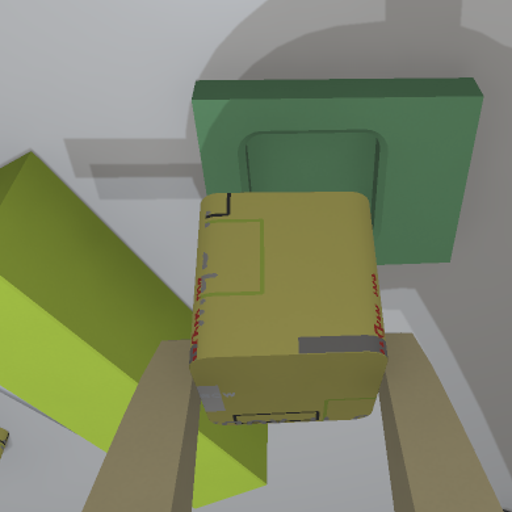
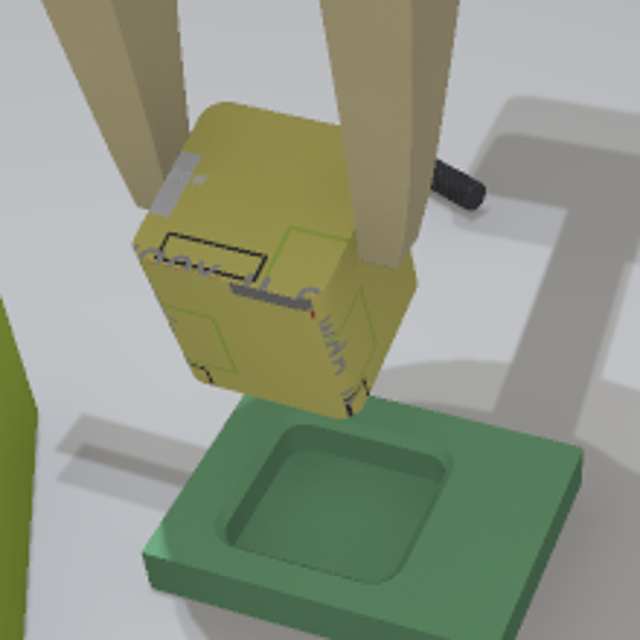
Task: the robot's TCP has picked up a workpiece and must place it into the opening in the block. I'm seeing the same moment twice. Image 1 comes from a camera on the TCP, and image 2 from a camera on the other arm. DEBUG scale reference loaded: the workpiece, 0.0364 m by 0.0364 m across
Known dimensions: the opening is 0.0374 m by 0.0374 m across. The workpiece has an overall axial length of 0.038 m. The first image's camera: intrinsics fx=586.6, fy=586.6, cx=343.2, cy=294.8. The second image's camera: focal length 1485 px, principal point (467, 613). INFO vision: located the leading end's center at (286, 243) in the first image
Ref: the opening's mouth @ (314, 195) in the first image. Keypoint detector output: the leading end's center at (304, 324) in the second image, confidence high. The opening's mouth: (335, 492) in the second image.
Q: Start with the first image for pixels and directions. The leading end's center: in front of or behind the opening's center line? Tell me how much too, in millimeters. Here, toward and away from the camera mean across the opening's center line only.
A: 10.6 mm in front
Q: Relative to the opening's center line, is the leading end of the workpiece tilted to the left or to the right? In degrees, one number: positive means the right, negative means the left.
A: 1
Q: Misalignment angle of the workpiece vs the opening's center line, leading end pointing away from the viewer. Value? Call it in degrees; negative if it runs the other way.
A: -15
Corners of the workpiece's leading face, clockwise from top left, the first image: (197, 192), (371, 191), (356, 282), (217, 286)
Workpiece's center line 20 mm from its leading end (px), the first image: (288, 317)
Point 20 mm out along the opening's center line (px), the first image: (317, 237)
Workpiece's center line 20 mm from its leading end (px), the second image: (283, 260)
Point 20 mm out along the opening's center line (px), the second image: (328, 423)
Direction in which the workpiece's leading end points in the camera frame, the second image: [0.10, 0.41, 0.91]
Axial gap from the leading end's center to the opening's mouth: 34.6 mm
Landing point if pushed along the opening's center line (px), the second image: (320, 450)
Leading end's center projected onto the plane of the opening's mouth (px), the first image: (284, 164)
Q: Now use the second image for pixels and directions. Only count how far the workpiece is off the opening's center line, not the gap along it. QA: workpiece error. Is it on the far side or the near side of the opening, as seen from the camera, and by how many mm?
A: Far side, 12.9 mm
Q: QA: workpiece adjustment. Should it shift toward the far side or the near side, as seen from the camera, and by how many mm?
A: Near side, 12.9 mm
